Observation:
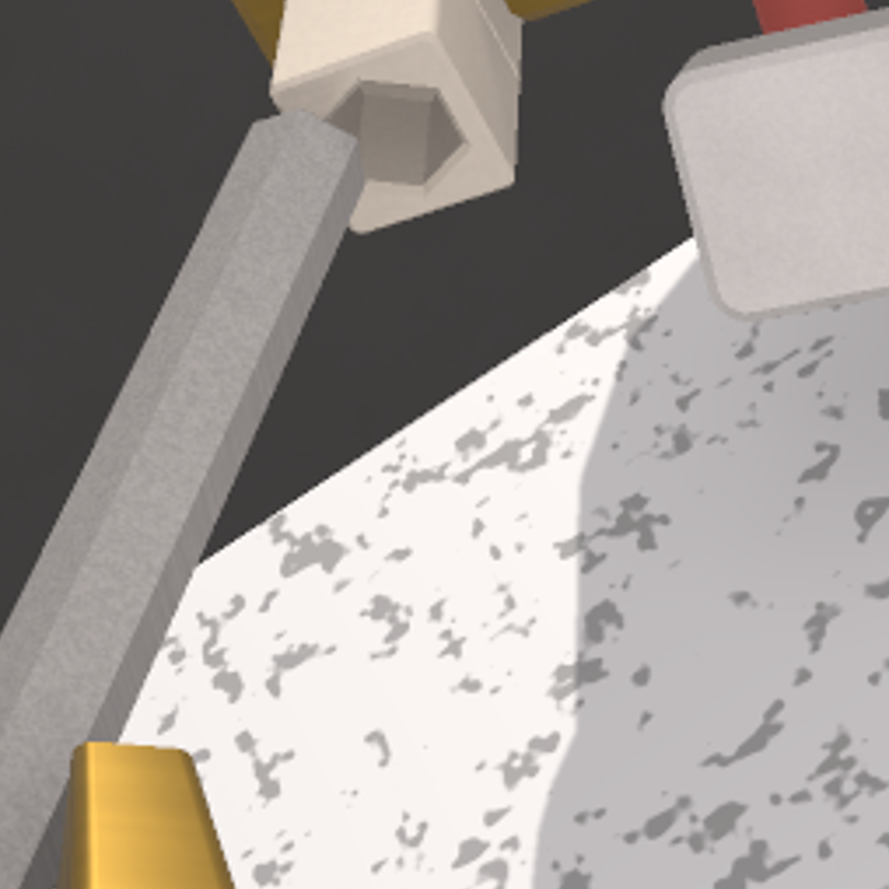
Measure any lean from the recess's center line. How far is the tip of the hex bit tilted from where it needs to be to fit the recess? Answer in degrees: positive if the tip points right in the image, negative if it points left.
+13°
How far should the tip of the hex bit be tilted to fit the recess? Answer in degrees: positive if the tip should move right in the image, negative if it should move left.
-13°
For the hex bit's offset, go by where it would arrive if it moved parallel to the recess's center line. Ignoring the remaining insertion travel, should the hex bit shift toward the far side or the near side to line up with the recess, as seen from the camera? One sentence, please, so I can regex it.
It should shift toward the near side.
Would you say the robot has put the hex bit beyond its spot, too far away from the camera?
Yes
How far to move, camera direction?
0.7 mm toward the camera.
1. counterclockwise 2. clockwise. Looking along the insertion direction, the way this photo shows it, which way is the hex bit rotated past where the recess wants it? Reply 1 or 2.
2
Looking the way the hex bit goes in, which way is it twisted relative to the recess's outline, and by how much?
Clockwise, 21°
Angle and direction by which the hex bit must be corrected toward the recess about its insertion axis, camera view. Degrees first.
21° counterclockwise
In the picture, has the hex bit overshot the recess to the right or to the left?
It has overshot to the left.
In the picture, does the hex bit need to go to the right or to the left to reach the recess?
It needs to go to the right.
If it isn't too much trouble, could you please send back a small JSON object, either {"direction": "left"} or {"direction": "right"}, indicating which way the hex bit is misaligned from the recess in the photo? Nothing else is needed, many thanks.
{"direction": "left"}
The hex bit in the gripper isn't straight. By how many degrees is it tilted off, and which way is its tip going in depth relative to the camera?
12°, tip toward the camera
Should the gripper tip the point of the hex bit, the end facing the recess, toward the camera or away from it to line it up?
Away from it
